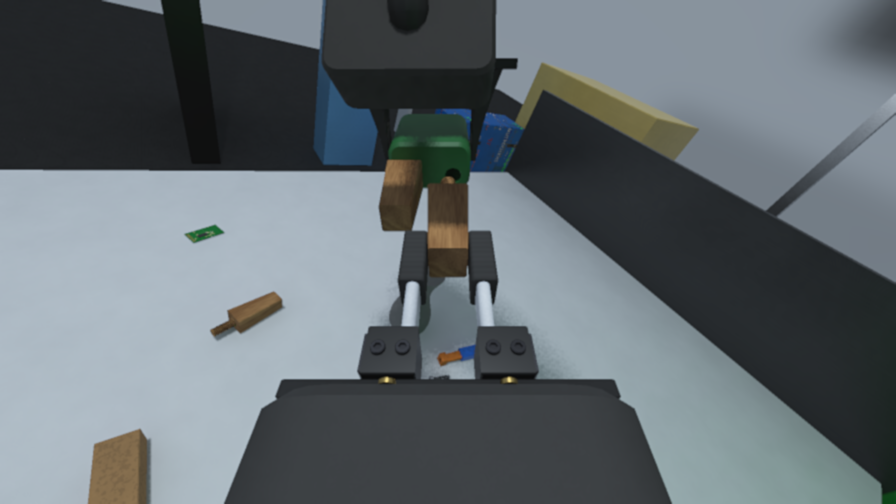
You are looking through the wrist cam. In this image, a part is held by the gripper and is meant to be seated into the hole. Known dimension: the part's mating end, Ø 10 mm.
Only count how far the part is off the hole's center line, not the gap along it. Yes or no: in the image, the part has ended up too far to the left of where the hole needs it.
Yes

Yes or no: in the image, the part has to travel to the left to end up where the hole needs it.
No

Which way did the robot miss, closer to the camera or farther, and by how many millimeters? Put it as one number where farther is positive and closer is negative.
-4.7 mm

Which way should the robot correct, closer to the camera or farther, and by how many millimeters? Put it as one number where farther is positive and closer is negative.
+4.7 mm
